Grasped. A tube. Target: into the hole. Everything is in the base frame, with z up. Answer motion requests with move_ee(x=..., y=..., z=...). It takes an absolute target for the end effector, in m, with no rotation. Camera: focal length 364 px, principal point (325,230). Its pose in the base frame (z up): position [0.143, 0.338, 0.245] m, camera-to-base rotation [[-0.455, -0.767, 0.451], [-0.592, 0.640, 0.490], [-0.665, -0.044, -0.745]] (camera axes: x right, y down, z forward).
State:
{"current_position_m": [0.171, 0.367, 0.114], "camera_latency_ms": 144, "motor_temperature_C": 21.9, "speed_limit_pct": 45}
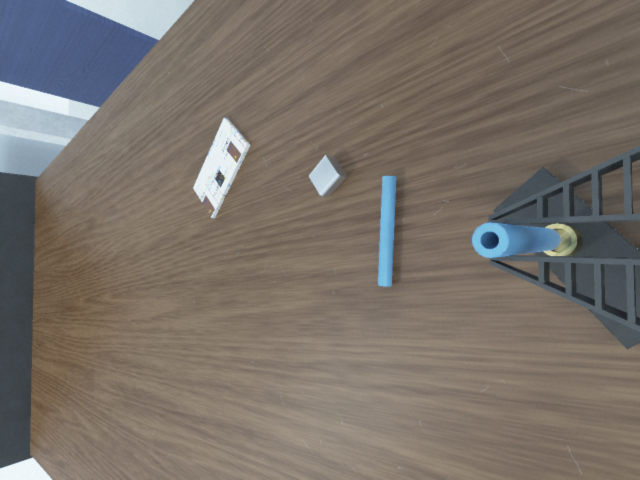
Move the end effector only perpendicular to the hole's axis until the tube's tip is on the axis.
move_ee(x=0.171, y=0.366, z=0.114)
